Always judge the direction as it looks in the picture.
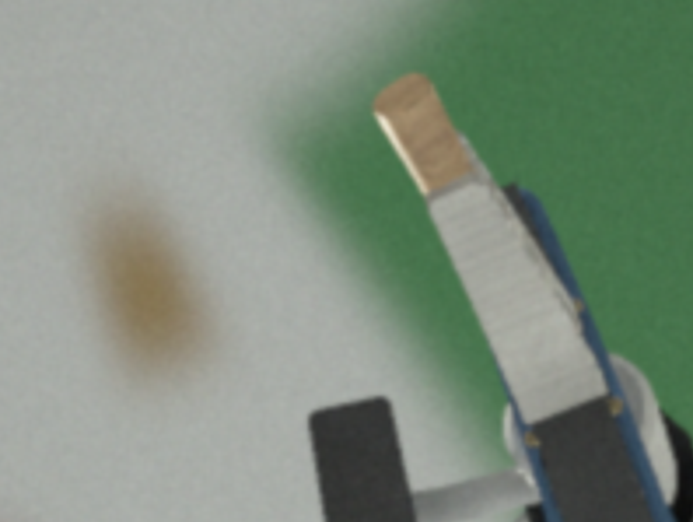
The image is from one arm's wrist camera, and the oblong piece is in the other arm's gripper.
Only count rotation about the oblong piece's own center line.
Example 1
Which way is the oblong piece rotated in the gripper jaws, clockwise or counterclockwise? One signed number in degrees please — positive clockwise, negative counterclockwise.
-15.3
